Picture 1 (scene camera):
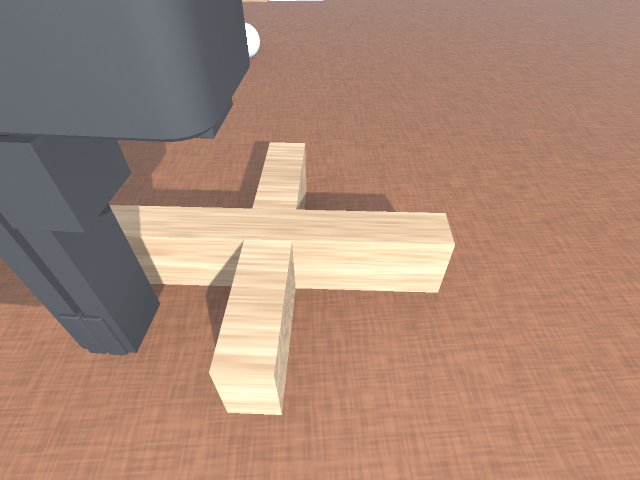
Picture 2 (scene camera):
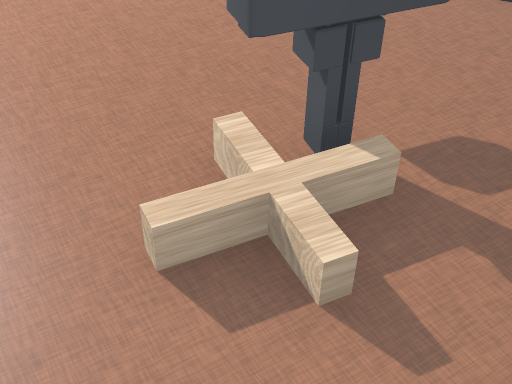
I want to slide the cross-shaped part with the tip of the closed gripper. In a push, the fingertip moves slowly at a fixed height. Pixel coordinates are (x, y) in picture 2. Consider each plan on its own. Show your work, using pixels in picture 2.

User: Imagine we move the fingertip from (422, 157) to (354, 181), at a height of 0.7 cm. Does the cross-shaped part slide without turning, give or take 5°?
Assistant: Center of mass: (276, 198)
Looking along the push, its line passes 0.1 cm right of the center of mass.
That leaves almost no lever to turn it.
Answer: Yes.

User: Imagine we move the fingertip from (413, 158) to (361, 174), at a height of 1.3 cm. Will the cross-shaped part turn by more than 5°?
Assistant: Center of mass: (276, 198)
Looking along the push, its line passes 0.1 cm right of the center of mass.
That leaves almost no lever to turn it.
Answer: No

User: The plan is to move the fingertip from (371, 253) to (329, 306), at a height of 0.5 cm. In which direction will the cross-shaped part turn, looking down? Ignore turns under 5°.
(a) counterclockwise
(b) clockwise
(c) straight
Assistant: Center of mass: (276, 198)
Looking along the push, its line passes 6.0 cm left of the center of mass.
Pushing on the left turns it clockwise.
Answer: b

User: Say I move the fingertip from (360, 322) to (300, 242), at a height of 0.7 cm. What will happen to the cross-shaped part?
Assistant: Center of mass: (276, 198)
The line of the push goes through the center of mass.
That leaves almost no lever to turn it.
Answer: It slides along with almost no turn.

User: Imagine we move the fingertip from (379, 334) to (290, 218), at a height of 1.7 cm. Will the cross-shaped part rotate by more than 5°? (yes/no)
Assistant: Center of mass: (276, 198)
Looking along the push, its line passes 0.1 cm left of the center of mass.
That leaves almost no lever to turn it.
Answer: no
